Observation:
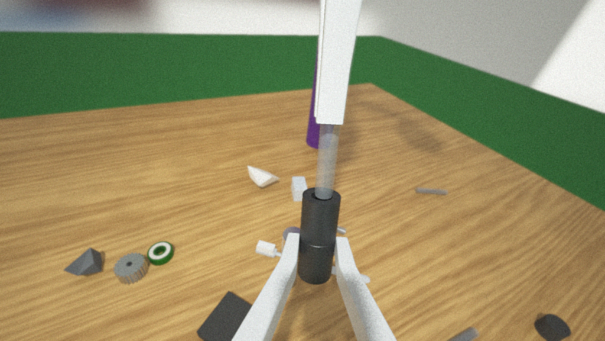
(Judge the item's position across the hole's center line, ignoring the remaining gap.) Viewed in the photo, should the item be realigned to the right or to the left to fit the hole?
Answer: Left
